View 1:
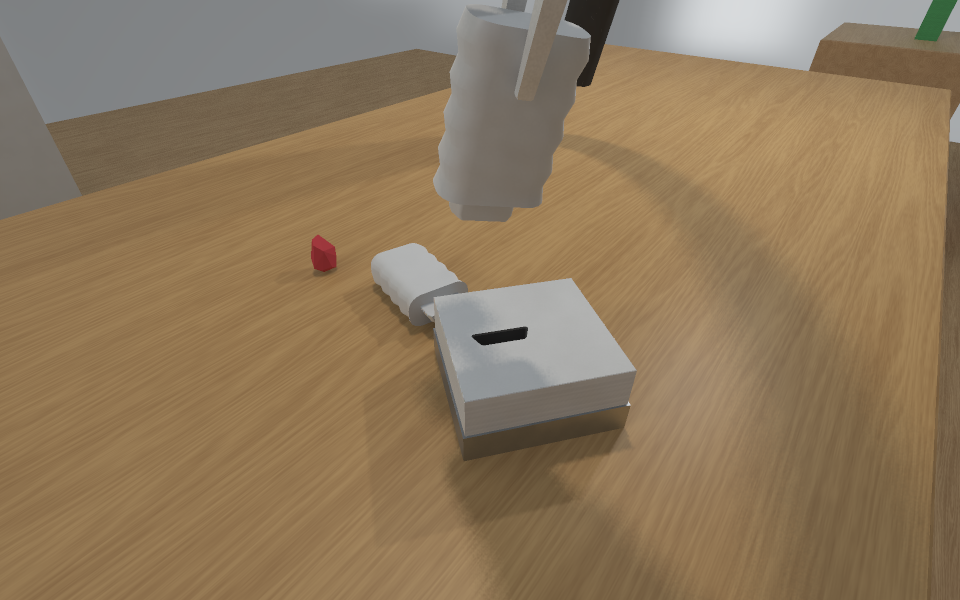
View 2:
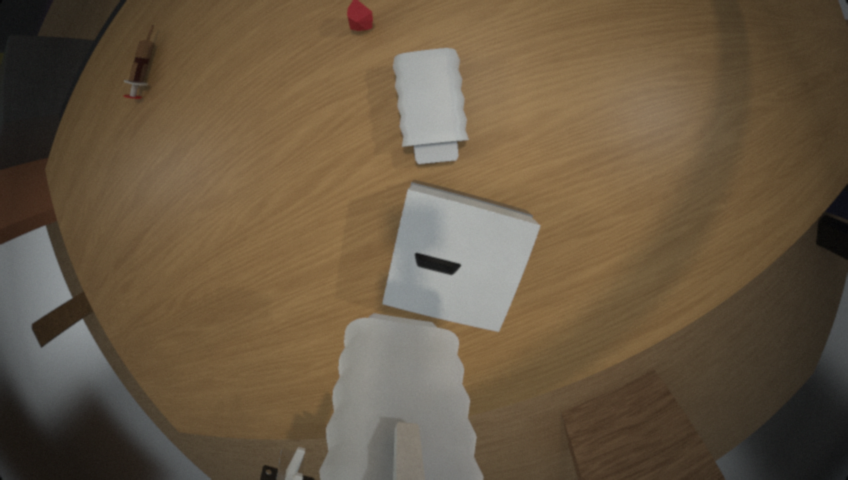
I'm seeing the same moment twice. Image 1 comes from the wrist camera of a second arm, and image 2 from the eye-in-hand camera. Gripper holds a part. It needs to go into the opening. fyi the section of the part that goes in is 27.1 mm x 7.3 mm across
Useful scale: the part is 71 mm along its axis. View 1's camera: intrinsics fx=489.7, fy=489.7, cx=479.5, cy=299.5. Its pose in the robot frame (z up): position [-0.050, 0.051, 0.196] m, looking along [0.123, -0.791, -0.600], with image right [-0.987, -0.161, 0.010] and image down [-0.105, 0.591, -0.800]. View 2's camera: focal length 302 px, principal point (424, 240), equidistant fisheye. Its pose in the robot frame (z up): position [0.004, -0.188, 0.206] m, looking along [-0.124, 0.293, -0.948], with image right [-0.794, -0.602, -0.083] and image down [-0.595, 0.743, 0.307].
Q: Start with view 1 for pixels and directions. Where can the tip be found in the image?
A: (482, 216)
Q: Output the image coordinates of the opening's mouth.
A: (501, 336)
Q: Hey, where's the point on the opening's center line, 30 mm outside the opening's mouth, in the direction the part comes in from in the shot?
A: (504, 285)
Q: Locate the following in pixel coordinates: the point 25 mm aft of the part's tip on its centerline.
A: (495, 158)
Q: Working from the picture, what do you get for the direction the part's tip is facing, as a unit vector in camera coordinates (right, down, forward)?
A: [-0.20, 0.73, 0.65]
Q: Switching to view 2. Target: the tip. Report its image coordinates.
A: (401, 323)
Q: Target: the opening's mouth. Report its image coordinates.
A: (436, 264)
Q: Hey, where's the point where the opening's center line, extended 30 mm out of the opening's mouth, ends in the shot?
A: (434, 287)
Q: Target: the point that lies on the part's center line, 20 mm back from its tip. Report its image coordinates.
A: (401, 362)
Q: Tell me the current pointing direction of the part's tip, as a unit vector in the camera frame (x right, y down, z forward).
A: [-0.05, -0.46, 0.89]
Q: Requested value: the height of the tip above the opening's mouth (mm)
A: 66.5
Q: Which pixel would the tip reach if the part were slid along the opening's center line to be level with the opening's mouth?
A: (418, 261)
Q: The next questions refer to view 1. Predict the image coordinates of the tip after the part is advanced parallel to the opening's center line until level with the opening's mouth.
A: (480, 341)
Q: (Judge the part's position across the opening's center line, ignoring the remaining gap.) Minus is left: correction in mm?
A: 10.3 mm
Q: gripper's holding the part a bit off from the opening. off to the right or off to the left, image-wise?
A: to the left
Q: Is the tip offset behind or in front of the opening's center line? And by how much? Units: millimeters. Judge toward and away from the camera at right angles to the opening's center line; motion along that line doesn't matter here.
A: 4.2 mm in front
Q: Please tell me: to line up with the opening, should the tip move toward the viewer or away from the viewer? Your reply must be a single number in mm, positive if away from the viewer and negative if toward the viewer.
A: +4.2
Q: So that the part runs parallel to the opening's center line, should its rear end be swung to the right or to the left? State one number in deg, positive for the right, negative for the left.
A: -11
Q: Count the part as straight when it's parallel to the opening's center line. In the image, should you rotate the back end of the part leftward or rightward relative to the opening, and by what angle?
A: Leftward, 11°
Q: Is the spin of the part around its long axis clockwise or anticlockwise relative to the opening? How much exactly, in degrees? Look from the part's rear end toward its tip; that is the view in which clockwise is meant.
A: 0°
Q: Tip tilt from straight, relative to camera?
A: 4° away from the camera.
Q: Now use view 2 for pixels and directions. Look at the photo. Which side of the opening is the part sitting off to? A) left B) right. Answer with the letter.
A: A
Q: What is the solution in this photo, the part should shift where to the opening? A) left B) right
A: B
